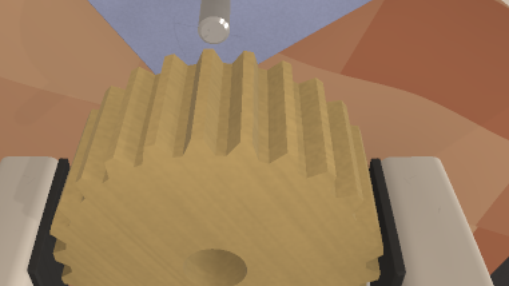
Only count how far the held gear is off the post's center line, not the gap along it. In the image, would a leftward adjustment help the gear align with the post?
Yes
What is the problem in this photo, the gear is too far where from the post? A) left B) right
B
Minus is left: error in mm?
2.6 mm
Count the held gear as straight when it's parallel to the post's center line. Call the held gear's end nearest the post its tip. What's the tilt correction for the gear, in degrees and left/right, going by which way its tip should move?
2° left
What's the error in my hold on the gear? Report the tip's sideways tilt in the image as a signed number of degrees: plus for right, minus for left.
2°
